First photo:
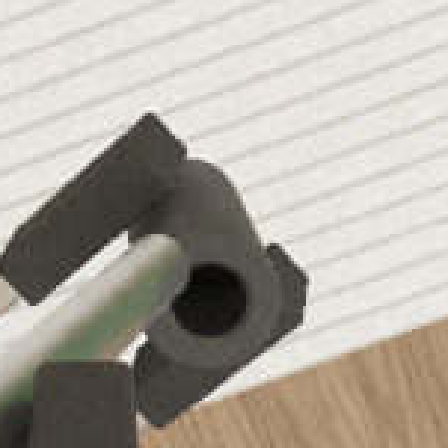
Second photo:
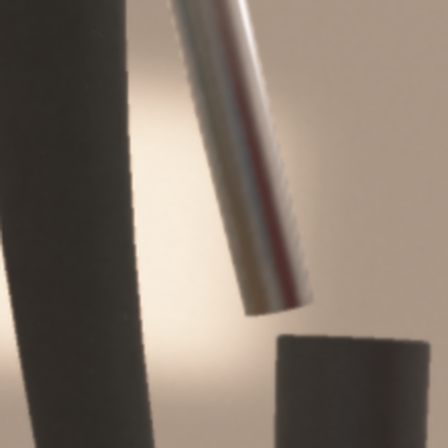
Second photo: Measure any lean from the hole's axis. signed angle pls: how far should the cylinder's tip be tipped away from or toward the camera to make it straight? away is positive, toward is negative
-10°
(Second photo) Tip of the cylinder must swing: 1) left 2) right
1
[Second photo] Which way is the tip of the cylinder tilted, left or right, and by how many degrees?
Right, 14 degrees
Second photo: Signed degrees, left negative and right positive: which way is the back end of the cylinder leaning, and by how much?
-14°
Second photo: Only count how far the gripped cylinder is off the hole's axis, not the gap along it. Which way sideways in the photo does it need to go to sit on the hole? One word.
right
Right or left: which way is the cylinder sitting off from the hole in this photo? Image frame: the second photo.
left
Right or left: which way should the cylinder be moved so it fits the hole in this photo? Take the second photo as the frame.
right
